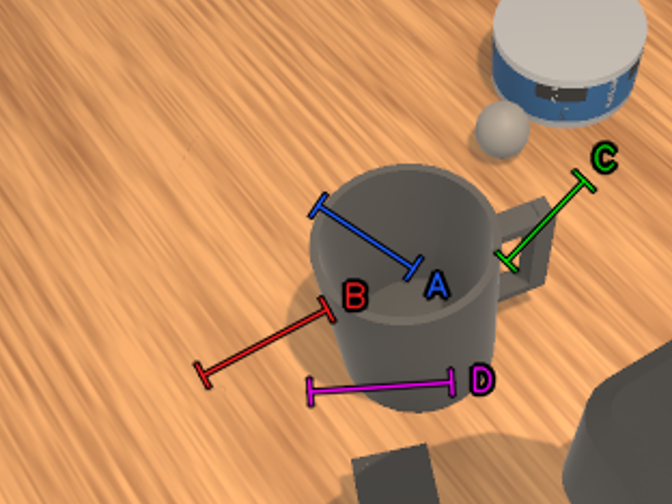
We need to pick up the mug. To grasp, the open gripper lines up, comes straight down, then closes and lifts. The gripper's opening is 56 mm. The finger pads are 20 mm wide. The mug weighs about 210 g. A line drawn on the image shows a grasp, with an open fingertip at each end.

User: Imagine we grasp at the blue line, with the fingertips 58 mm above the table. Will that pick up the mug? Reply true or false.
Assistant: true
